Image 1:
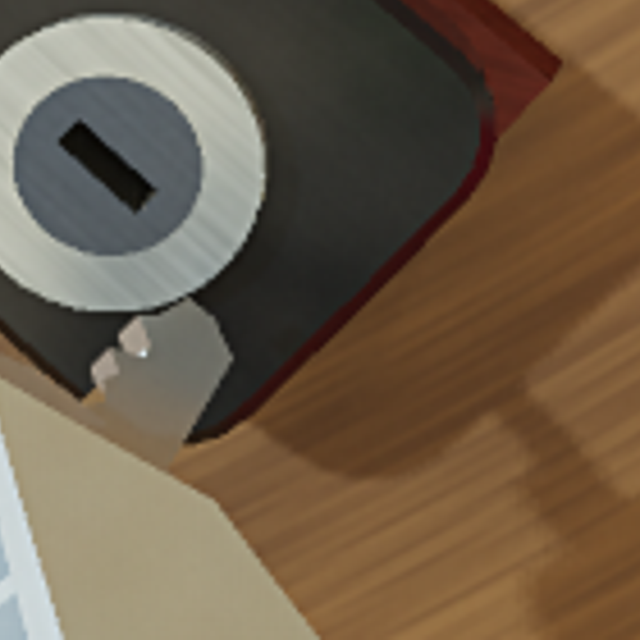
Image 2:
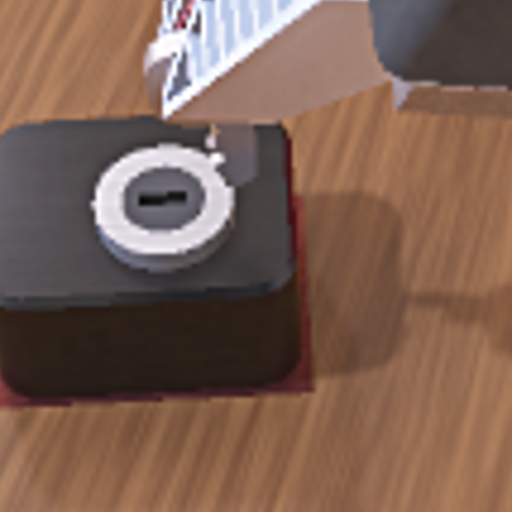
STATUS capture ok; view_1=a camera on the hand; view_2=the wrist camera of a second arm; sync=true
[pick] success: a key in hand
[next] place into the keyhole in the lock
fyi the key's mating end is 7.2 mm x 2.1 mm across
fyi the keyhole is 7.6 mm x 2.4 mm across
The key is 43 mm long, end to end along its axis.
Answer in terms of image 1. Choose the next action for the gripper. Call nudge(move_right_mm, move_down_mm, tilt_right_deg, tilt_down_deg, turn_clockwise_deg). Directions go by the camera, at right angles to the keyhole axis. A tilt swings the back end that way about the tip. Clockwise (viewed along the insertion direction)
nudge(-6.4, -9.5, 9, -11, 3)
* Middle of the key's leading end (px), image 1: [191, 317]
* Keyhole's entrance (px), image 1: [107, 166]
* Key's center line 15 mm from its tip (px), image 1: [132, 407]
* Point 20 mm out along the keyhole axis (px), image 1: [65, 212]
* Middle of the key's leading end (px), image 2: [233, 180]
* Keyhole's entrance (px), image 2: [163, 198]
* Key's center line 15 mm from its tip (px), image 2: [229, 134]
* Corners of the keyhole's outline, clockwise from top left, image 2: [139, 194], [187, 191], [187, 203], [138, 206]
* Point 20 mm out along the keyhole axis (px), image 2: [152, 112]
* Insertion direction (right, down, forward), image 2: [0.06, 0.72, 0.69]
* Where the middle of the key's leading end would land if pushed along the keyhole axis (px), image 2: [235, 208]
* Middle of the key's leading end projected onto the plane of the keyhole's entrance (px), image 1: [200, 298]

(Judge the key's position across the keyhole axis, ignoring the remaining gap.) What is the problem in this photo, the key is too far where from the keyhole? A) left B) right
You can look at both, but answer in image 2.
B

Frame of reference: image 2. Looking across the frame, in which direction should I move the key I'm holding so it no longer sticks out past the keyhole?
To the left.
